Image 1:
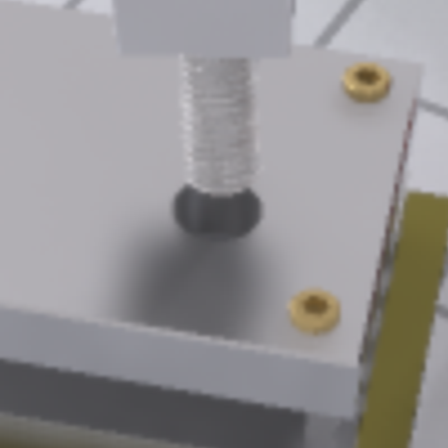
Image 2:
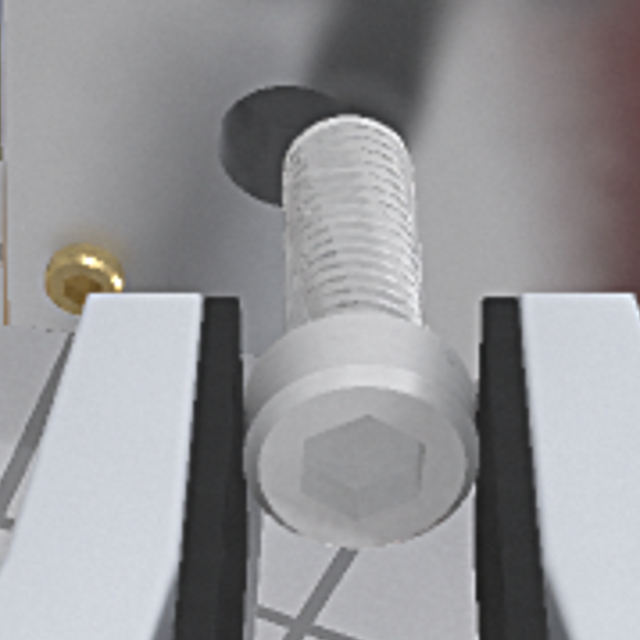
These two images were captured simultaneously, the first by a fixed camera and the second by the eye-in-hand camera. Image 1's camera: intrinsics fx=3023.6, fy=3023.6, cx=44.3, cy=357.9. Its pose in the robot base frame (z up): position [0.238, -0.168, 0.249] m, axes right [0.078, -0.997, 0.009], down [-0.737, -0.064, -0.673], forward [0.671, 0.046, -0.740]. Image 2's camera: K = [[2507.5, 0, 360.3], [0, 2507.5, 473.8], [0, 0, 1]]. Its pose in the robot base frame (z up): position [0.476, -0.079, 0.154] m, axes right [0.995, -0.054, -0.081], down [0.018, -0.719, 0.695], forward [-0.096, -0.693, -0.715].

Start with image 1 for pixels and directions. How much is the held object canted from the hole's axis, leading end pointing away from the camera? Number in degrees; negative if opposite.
-7

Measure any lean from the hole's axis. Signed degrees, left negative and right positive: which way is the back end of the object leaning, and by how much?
-4°

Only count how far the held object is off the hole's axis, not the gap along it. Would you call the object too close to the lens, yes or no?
No

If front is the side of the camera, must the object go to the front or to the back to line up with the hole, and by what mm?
To the front, 4 mm.

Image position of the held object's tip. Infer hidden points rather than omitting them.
x=222, y=173

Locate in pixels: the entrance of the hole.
x=217, y=209

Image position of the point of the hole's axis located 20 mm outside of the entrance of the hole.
x=227, y=62

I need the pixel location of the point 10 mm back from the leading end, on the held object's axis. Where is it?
x=220, y=94

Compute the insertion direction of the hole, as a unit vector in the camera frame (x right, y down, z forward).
[-0.01, 0.67, 0.74]

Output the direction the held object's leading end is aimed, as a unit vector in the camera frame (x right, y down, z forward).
[0.05, 0.76, 0.65]

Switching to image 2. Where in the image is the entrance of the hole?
x=291, y=148

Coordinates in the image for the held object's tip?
x=347, y=168

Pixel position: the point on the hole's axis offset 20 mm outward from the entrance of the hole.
x=255, y=365

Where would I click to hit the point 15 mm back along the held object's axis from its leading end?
x=354, y=314

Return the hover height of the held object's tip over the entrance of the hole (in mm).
2

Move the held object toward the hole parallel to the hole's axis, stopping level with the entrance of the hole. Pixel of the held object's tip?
x=349, y=152

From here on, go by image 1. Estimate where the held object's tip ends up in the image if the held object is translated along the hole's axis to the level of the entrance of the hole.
x=221, y=185
